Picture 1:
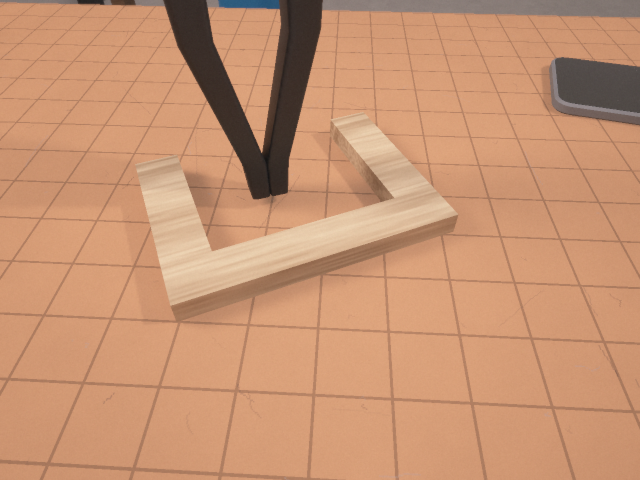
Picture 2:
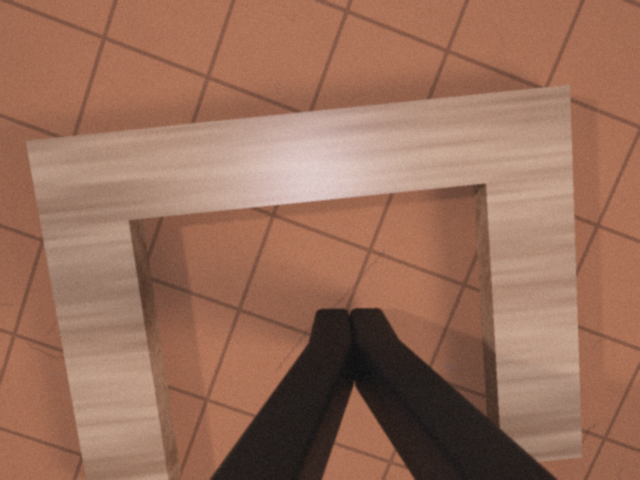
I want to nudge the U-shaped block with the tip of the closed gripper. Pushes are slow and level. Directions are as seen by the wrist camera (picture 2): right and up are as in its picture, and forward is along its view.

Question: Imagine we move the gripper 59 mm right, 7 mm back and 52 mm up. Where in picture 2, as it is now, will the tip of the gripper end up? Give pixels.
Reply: [569, 142]

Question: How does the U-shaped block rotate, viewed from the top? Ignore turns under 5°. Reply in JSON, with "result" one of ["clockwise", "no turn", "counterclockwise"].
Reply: {"result": "counterclockwise"}
